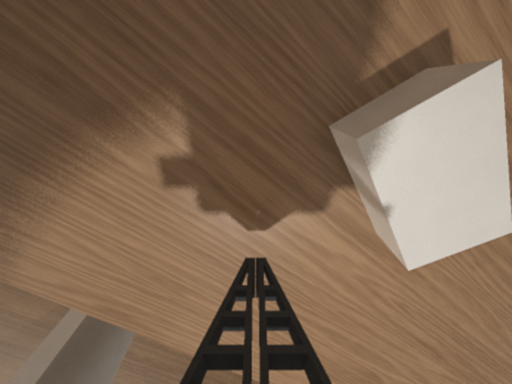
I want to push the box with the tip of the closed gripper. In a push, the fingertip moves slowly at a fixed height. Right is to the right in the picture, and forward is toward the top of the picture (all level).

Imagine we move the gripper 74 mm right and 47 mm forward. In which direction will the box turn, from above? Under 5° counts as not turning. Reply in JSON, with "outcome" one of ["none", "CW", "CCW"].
{"outcome": "none"}
